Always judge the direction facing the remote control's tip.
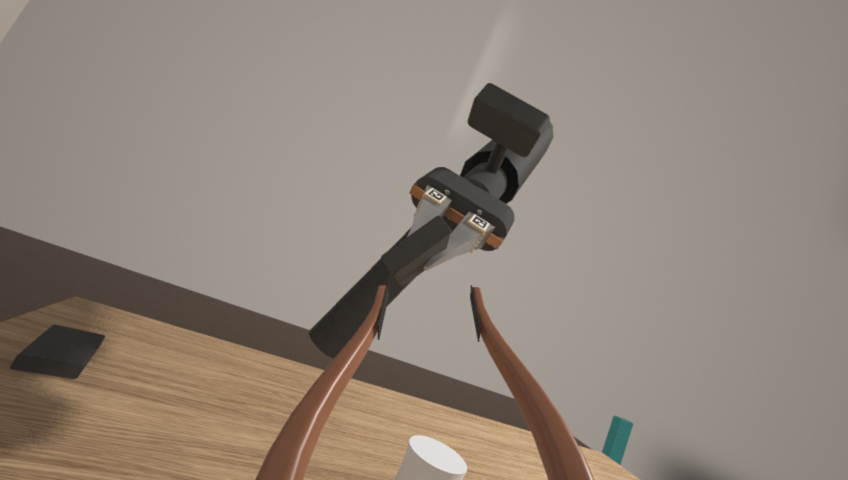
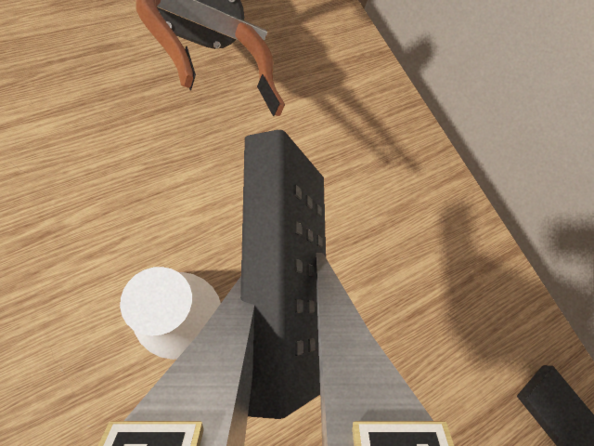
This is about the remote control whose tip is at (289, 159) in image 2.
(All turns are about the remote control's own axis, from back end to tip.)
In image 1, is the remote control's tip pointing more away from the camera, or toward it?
toward
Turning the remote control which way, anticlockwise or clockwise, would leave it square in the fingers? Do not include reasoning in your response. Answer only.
anticlockwise
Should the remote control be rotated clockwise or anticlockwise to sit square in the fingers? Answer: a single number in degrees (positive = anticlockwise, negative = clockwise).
+20
